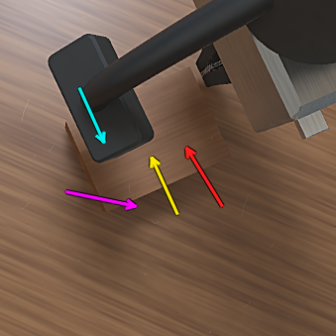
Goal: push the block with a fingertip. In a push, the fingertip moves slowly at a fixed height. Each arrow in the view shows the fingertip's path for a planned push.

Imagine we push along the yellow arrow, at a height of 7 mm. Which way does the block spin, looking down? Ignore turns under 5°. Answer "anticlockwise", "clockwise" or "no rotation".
no rotation
